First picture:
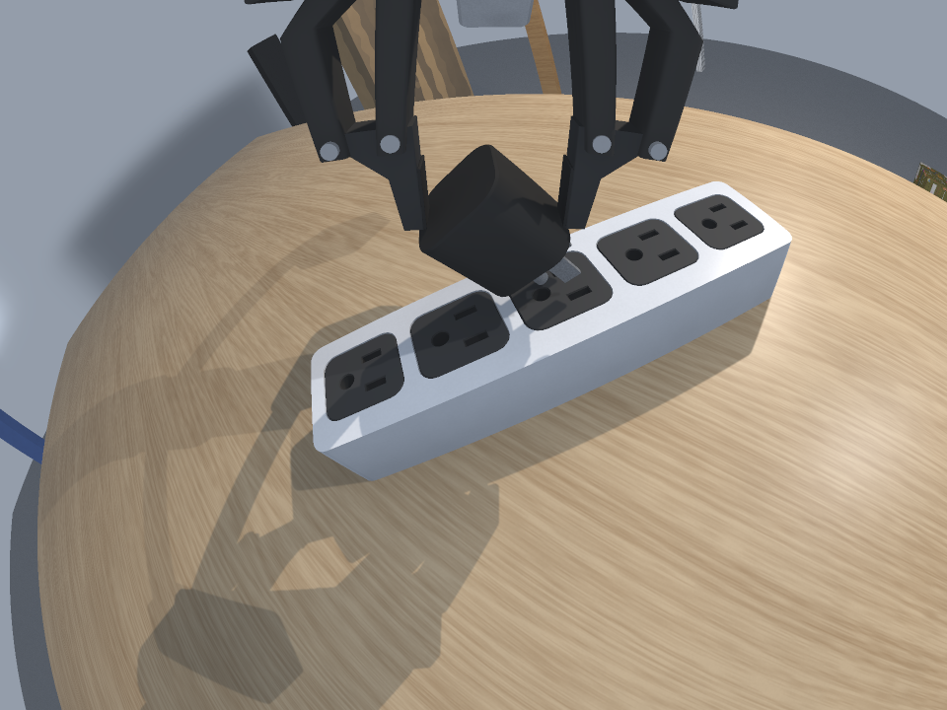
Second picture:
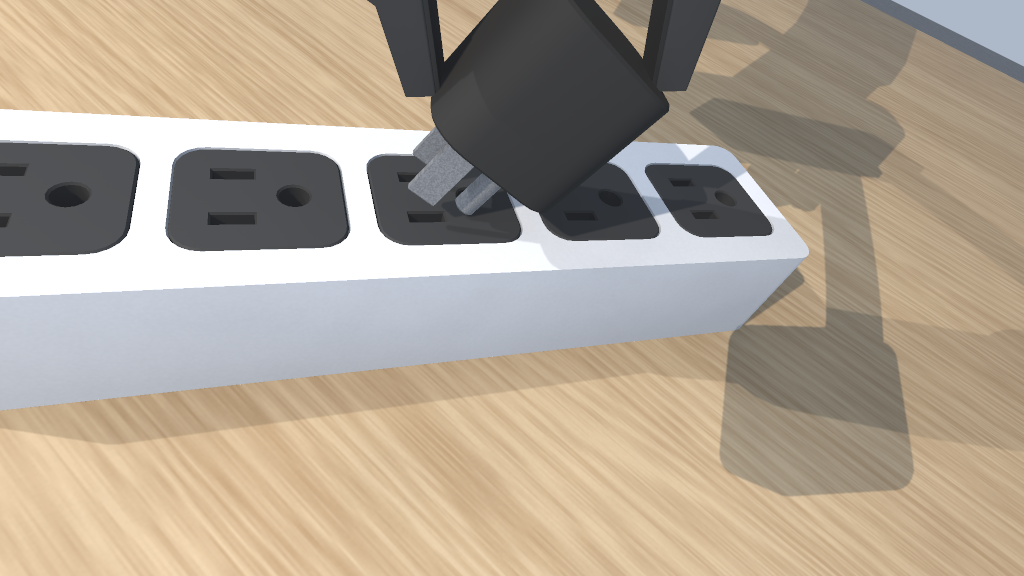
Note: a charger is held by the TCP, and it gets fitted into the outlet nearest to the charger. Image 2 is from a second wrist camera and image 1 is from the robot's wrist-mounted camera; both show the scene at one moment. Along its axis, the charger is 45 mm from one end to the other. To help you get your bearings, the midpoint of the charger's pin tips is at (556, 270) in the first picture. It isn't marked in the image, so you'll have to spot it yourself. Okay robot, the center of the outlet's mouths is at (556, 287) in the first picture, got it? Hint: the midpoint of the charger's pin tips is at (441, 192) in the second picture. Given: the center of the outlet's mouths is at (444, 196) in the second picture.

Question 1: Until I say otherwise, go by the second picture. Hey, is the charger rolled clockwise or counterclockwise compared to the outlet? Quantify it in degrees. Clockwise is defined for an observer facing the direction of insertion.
16° clockwise
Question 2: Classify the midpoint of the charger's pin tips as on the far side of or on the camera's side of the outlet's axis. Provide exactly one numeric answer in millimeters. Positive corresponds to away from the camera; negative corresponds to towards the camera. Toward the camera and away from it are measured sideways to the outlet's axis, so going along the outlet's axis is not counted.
-3.7
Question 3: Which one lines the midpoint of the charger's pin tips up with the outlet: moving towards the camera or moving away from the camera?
Away
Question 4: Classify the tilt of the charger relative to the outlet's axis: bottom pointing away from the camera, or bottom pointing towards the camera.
Towards
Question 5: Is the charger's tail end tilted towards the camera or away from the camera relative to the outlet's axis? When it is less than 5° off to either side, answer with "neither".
Away
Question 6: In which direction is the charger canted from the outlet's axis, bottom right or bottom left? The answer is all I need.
Left
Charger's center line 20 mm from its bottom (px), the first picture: (517, 240)
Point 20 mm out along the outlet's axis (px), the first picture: (547, 241)
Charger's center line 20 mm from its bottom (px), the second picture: (507, 128)
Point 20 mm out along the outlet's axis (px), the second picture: (461, 118)
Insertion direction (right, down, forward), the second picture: [-0.26, 0.64, 0.73]
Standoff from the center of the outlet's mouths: 4.0 mm
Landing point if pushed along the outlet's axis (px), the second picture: (438, 206)
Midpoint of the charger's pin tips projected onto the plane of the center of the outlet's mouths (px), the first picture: (558, 279)
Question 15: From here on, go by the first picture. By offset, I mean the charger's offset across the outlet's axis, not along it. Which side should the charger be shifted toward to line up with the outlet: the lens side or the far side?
the lens side
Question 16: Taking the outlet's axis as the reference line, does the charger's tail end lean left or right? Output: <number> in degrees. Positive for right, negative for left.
-29
